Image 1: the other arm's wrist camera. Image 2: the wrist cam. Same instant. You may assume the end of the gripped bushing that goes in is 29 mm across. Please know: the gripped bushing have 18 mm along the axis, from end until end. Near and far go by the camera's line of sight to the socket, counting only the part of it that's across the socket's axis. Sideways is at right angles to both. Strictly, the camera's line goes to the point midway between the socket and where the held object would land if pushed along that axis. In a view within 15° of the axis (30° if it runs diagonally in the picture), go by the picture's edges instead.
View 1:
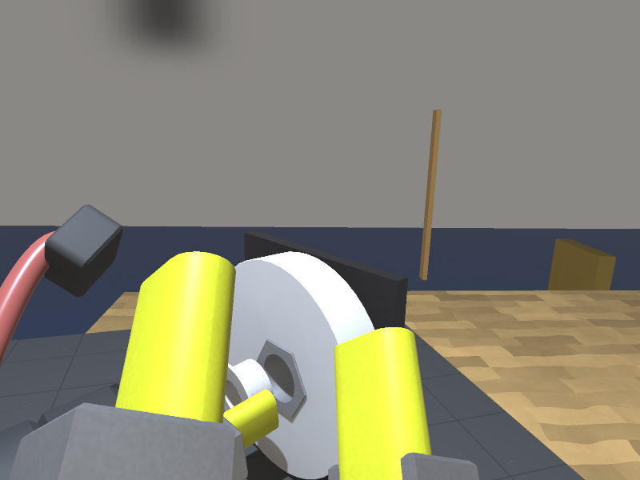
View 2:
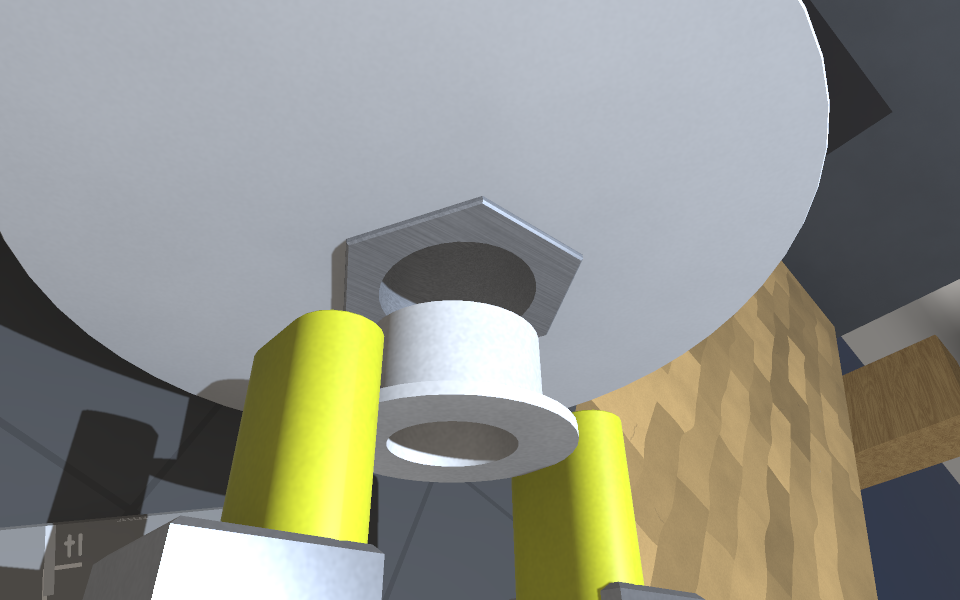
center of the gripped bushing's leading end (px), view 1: [257, 382]
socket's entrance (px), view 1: [278, 378]
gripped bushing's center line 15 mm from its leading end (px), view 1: [236, 394]
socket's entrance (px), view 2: [458, 295]
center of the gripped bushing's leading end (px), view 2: [453, 345]
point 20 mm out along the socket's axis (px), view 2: [466, 388]
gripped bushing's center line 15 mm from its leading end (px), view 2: [453, 429]
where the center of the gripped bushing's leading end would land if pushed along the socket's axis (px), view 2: [449, 287]
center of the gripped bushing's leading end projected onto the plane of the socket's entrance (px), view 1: [275, 374]

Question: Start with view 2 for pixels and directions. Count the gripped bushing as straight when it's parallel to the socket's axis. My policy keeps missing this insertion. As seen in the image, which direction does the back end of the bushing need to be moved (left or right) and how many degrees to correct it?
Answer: Right, 4.4 degrees

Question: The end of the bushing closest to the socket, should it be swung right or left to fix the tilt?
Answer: It should be swung left.

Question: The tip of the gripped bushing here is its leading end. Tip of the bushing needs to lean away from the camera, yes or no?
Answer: Yes

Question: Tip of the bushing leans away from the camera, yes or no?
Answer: No

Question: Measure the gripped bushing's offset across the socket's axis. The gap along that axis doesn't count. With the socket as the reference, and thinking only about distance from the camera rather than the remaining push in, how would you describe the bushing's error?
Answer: Closer to the camera than the target

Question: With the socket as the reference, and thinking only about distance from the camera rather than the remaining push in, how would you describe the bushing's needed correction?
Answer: Further from the camera

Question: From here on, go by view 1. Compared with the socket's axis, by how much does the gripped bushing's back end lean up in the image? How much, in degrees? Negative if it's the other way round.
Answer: -5.2

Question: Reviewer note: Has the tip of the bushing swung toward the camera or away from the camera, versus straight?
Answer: The tip has swung 3.9° toward the camera.
